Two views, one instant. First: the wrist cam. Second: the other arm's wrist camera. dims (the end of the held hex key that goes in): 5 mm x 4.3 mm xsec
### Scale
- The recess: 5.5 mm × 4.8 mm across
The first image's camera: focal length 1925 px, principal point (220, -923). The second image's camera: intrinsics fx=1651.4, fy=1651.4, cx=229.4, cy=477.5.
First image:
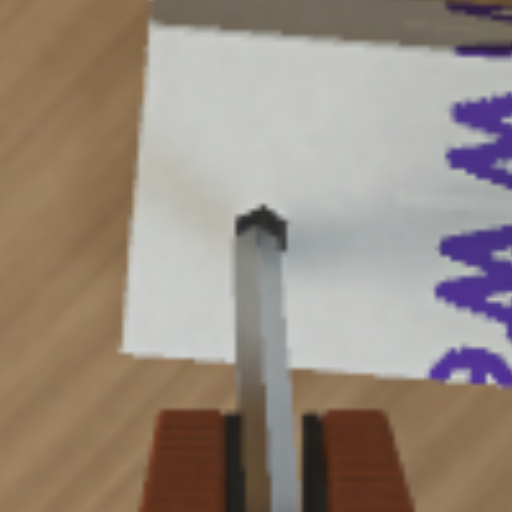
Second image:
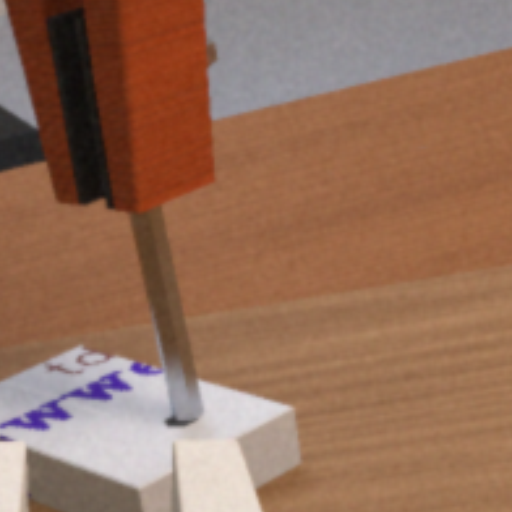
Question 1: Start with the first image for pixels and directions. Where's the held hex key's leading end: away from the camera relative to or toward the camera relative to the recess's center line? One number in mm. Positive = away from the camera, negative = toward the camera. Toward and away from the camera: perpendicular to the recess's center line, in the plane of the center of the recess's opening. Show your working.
The first image: tip at (255, 251), recess at (261, 234)
The second image: tip at (189, 415), recess at (180, 420)
Let g be the gap along the axis, d the offset away from the first image's camera, and s the offset to the right in the first image
s ≈ -0.6 mm
In the first image it looks 1.3 mm out along the axis: 0.52 g + 0.85 d = 1.3
In the second image it looks 0.4 mm out along the axis: 0.92 g + 0.28 d + 0.28 s = 0.4
Solving: g = 0.2 mm, d = 1.4 mm
Answer: 1.4

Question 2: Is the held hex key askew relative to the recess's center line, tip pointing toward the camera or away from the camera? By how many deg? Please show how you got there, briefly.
If it were straight, the held hex key would be seen about 32° from end-on
It's seen about 29° from end-on
Its tail end leans 32 - 29 = 3° toward the camera, so its tip points away from the camera
Answer: 3 degrees away
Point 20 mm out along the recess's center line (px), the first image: (268, 384)
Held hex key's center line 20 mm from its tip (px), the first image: (263, 390)
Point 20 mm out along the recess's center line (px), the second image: (159, 294)
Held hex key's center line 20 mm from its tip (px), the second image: (162, 292)
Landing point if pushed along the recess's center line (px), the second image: (189, 417)
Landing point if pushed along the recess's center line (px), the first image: (255, 249)
